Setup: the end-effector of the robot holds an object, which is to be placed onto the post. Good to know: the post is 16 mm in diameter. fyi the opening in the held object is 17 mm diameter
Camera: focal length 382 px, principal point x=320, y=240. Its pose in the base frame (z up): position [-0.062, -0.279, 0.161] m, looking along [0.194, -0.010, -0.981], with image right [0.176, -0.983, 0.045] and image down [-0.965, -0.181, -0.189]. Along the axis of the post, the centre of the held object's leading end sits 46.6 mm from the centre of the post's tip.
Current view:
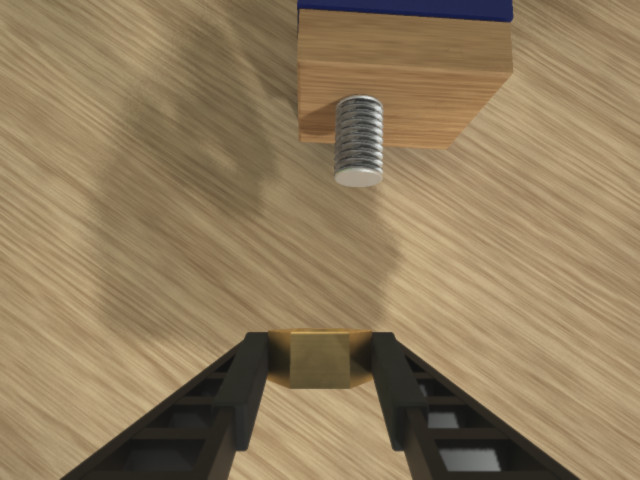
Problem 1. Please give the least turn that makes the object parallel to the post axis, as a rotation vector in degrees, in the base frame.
[0, 0, -2]
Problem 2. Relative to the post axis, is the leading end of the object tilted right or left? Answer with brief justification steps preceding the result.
Leading end at x=320, y=329
10 mm back along its center line: x=320, y=366
If it were straight, that would be at x=318, y=366
The difference has a component of 1.3 px right
At about 3.56 px/mm, that's 1.3 / 3.56 = 0.4 mm
Its back end leans asin(0.4 / 10) = 2° that way, so its leading end points left
Answer: Left
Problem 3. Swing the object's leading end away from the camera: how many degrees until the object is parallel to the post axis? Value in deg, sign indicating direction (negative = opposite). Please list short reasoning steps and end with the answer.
Leading end at x=320, y=329
10 mm back along its center line: x=320, y=366
If it were straight, that would be at x=318, y=366
The difference has a component of 0.0 px farther from the camera
At about 0.5 px/mm, that's 0.0 / 0.5 = 0.0 mm
Its back end leans asin(0.0 / 10) = 0° that way
Answer: 0
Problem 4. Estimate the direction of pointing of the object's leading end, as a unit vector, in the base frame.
[0.98, 0.18, 0.00]
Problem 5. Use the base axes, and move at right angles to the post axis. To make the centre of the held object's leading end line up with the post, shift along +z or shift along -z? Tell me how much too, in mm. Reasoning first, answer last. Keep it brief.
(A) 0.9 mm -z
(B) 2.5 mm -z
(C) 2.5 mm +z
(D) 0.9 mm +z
Move right ≈ 10.3 mm, along [0.14, -0.99, 0.09]
Move farther from the camera ≈ 3.4 mm, along [0.01, -0.09, -1.00]
z: 10.3 × 0.09 + 3.4 × -1.0 = -2.5 mm
Answer: B
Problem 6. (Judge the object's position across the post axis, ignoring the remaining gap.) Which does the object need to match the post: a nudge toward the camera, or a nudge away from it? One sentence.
It needs a nudge away from the camera.
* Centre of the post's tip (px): x=358, y=179
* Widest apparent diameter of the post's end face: 46 px
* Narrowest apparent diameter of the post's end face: 16 px
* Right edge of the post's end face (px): x=381, y=180
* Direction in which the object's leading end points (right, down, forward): [0.00, -0.98, 0.19]
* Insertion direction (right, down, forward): [0.04, -0.98, 0.19]
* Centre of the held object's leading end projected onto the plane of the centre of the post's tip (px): x=325, y=175
